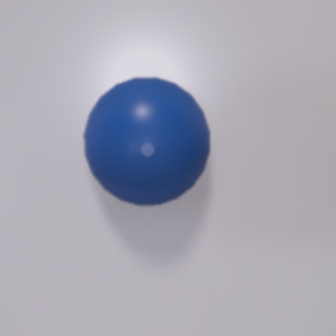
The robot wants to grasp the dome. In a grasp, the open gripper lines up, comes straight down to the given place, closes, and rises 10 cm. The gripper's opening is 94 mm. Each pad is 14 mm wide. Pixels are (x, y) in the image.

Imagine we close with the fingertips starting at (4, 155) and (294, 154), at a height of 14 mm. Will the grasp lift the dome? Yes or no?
No
